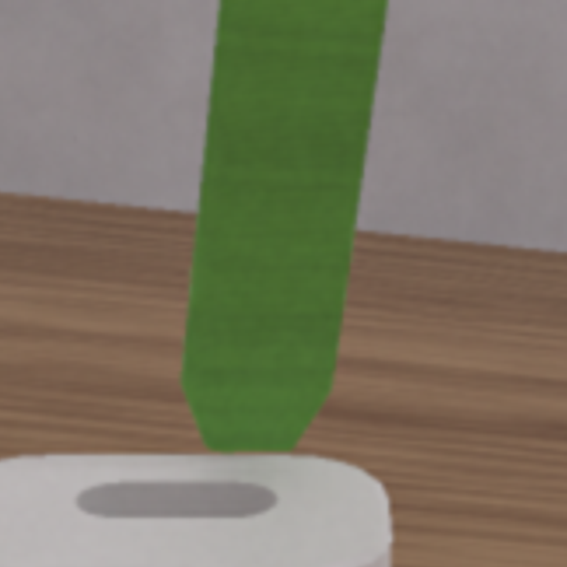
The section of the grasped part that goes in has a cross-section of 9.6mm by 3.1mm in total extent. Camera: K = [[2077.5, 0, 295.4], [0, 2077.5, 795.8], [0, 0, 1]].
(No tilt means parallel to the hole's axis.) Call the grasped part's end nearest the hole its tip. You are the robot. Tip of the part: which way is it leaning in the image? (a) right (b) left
b
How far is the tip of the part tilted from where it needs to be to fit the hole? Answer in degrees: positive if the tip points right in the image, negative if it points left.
-7°
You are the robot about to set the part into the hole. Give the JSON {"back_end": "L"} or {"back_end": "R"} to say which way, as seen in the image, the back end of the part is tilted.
{"back_end": "R"}
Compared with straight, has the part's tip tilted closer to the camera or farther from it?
Farther from the camera.
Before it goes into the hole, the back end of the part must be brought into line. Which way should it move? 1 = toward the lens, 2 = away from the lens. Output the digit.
2
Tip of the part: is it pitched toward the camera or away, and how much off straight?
Away, 3°
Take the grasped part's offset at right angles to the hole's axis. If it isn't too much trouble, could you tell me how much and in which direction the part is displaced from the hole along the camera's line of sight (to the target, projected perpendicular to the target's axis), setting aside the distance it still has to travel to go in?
7.4 mm away from the camera
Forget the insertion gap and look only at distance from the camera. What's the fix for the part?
Move it toward the camera.
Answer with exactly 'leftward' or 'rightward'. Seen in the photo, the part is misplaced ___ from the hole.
rightward
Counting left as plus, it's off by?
-4.5 mm
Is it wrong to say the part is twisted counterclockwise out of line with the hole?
No
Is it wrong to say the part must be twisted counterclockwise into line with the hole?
Yes
